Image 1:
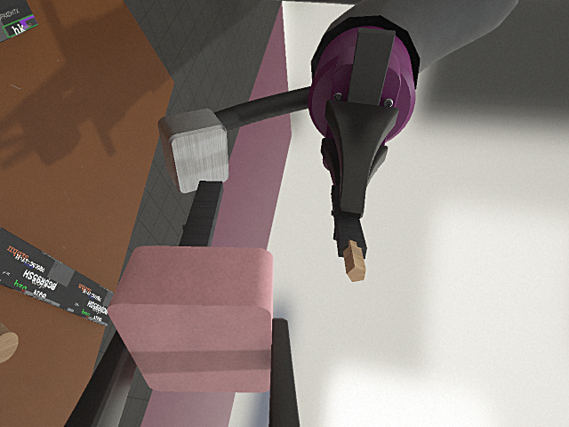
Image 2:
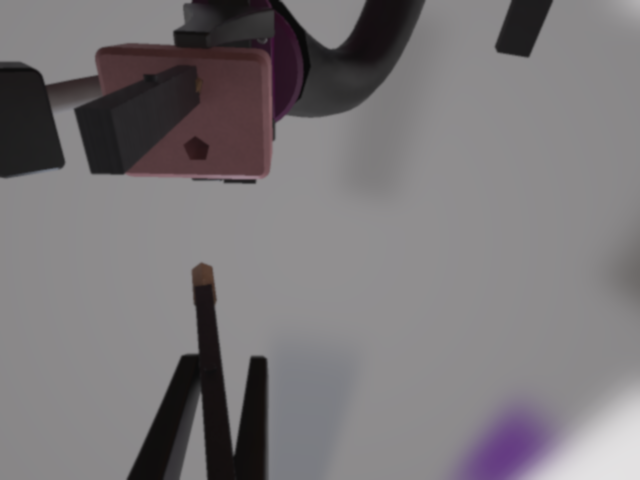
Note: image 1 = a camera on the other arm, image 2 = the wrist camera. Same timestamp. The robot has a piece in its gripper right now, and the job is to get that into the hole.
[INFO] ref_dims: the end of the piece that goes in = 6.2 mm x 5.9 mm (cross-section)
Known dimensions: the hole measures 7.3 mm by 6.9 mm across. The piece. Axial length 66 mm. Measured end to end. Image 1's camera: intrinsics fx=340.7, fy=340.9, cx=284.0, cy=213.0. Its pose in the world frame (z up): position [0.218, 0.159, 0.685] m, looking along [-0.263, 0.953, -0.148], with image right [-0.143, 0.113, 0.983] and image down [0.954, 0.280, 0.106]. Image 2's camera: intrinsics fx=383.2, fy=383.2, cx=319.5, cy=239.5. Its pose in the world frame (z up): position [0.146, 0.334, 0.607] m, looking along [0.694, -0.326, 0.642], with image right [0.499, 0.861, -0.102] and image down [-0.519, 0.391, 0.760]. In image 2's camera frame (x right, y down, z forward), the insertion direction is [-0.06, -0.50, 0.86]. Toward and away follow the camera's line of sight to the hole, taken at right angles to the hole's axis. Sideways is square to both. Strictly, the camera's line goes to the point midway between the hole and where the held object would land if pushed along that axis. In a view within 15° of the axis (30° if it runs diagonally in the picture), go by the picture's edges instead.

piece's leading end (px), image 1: x=356, y=274
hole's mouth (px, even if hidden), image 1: x=240, y=298
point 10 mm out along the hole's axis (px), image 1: x=244, y=271
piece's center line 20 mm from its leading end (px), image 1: x=350, y=240
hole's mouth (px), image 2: x=196, y=149
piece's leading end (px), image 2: x=202, y=270
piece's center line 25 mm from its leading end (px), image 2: x=208, y=329
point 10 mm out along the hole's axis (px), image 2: x=188, y=160
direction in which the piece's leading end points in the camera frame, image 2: [-0.30, -0.55, 0.78]
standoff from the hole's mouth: 9.3 mm
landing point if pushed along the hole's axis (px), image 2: x=208, y=253
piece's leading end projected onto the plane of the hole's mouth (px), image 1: x=361, y=300
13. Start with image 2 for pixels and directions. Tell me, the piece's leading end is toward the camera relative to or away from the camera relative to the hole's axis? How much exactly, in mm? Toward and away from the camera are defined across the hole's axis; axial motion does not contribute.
31.1 mm away
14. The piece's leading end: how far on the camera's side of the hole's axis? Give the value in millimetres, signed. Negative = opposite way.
-31.1
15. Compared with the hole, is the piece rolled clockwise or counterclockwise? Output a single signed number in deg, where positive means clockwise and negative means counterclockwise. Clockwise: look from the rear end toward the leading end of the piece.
-1
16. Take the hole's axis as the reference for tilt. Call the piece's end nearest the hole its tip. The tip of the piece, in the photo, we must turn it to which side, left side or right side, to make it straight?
right
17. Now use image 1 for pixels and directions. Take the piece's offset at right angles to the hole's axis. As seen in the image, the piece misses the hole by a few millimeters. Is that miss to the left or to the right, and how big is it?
To the right, 34.8 mm
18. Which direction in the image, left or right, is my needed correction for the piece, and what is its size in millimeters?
Left, 34.8 mm
